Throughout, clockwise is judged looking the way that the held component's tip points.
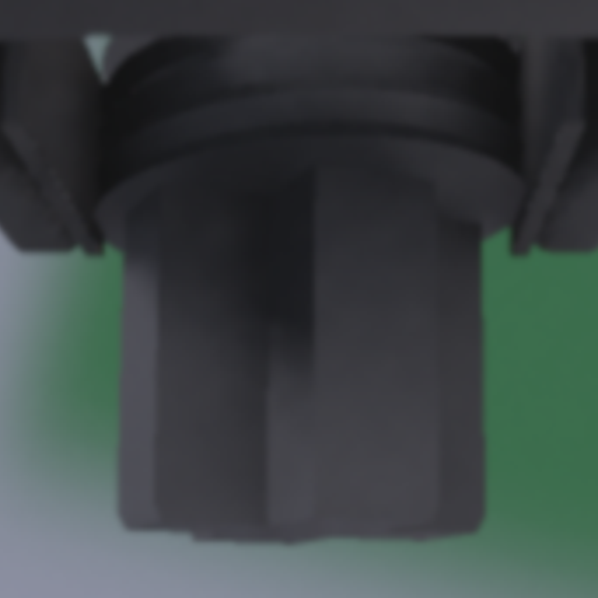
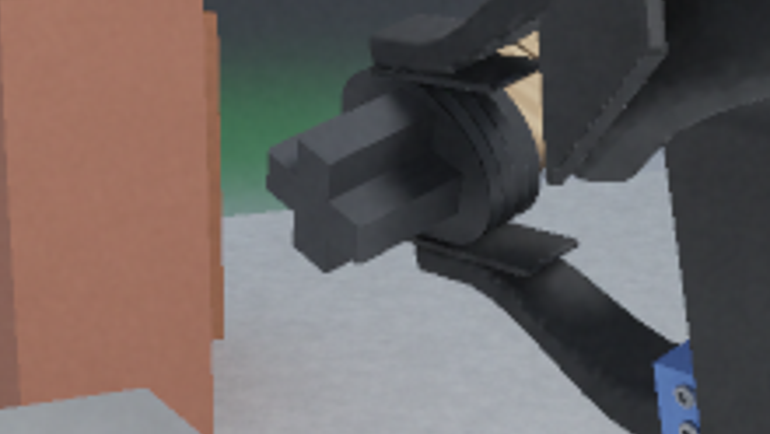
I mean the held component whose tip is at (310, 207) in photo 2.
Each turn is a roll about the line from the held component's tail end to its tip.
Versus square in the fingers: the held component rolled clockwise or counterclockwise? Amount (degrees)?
Counterclockwise, 25 degrees
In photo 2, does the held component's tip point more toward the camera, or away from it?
Toward
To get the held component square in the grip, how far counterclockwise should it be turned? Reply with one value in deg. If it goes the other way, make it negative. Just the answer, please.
-25
